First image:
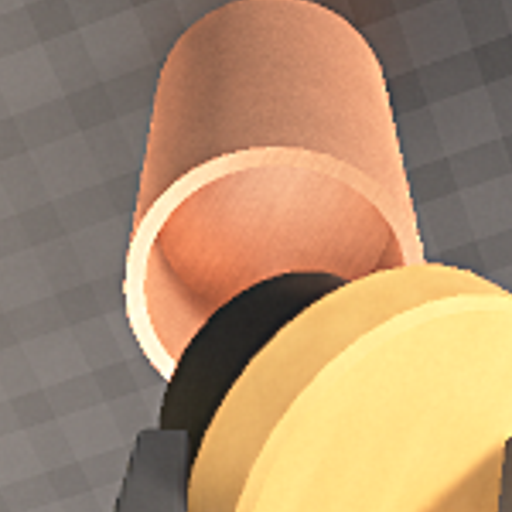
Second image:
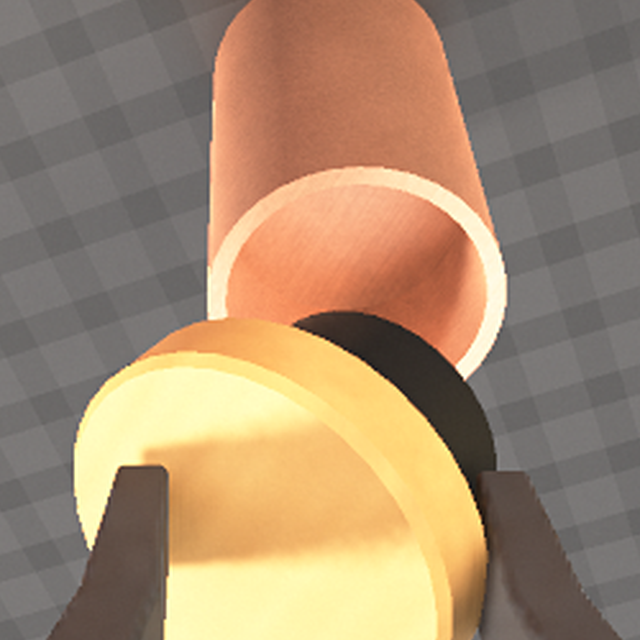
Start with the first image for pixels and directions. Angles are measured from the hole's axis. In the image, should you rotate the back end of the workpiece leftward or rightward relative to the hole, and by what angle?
Leftward, 33°

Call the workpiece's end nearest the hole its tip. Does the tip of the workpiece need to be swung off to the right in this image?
Yes.

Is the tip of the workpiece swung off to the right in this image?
No.

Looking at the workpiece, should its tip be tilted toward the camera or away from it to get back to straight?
away

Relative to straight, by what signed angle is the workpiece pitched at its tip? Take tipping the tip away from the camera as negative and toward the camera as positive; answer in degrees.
+2°
